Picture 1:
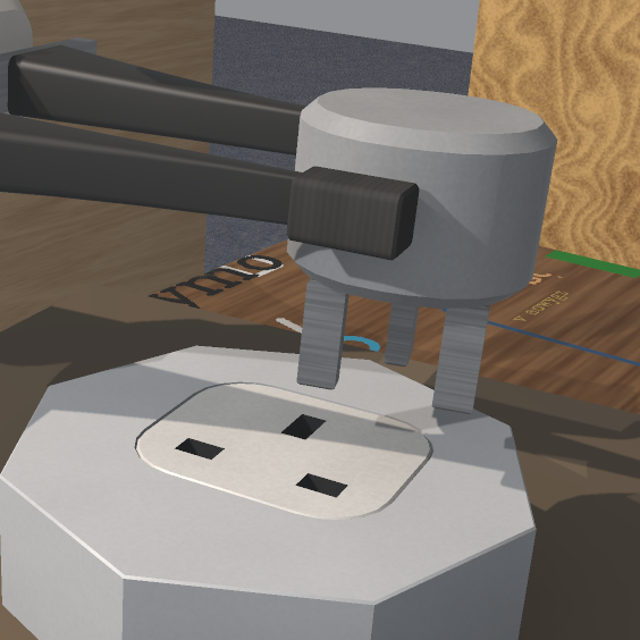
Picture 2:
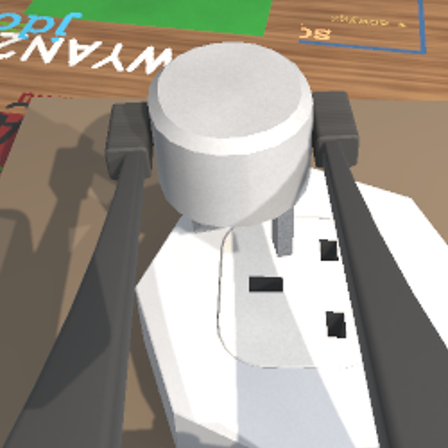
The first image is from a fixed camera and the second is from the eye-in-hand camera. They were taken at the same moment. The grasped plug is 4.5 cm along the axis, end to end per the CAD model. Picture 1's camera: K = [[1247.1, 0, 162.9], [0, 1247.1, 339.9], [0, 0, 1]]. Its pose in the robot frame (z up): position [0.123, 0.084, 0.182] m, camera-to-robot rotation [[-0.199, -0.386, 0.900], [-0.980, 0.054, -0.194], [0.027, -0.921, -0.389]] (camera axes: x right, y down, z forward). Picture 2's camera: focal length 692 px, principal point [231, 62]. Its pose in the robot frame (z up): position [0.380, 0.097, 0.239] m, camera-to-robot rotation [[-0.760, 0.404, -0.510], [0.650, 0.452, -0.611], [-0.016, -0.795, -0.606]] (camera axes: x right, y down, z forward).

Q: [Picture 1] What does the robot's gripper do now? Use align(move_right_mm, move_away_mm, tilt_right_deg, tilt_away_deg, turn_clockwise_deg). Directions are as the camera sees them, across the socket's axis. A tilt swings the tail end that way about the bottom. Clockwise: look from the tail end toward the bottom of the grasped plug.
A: align(-16.7, -9.9, -2, -1, 13)
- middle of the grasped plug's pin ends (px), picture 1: [392, 374]
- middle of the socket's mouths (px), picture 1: [284, 443]
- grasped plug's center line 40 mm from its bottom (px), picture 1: [424, 141]
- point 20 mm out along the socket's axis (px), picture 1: [292, 333]
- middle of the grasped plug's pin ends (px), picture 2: [236, 221]
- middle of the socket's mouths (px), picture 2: [295, 284]
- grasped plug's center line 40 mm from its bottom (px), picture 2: [229, 103]
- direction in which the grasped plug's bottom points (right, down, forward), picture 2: [0.04, 0.81, 0.59]
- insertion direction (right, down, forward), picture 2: [0.02, 0.80, 0.61]
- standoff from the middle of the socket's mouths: 10.1 mm
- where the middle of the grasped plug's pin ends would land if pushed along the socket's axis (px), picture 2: [236, 245]
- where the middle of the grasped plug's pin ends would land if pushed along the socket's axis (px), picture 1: [386, 427]

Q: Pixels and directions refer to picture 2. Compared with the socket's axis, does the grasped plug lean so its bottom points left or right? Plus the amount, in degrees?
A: right, 2°
